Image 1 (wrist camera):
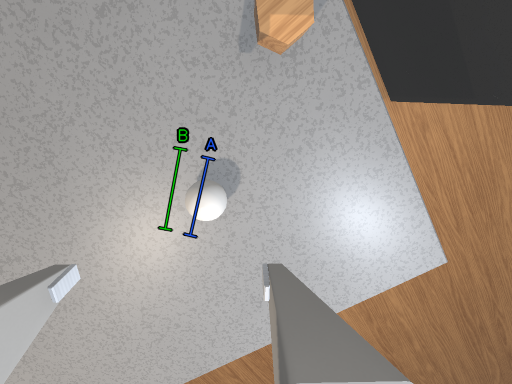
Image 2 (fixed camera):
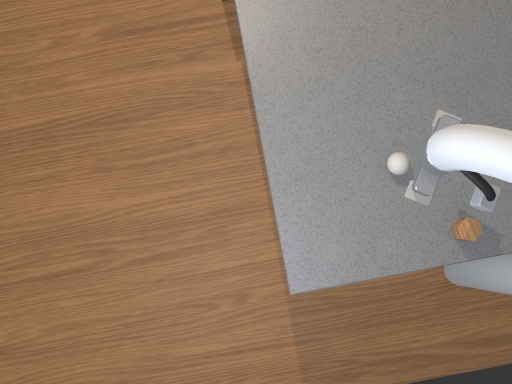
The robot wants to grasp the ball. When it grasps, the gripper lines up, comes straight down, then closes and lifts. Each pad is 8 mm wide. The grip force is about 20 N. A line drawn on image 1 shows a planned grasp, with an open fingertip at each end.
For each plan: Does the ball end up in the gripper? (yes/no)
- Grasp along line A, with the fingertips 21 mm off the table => yes
